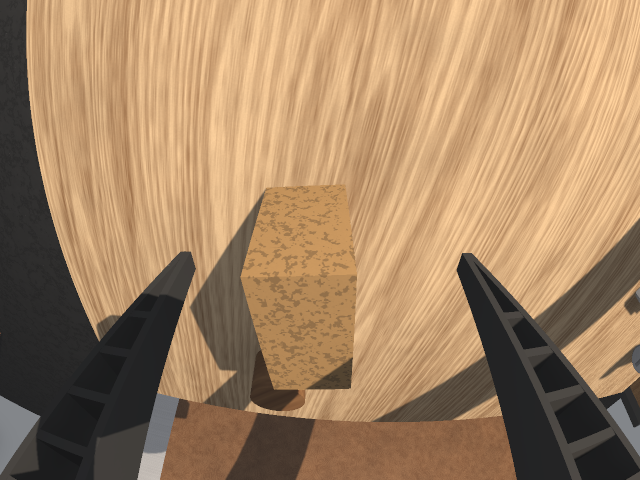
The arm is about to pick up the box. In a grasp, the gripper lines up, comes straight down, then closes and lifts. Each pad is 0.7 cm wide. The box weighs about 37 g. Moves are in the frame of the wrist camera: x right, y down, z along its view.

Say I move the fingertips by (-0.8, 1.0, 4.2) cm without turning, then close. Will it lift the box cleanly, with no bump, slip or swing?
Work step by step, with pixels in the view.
Open fingertips: (212, 276) and (405, 278)
Their height above the table: 2.4 cm
Way in: clear.
The fingers overlap it by 3.5 cm from their tips.
Width at the pads: 3.5 cm
Once gripped, the pads press on it head-on.
Weight: about 37 g
Center of mass: (308, 290), 0.2 cm horizontally from the middle of where it's gripped
The pads can hold that.
Answer: Yes.

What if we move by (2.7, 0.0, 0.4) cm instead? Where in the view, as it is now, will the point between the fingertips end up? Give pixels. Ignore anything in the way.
(408, 260)
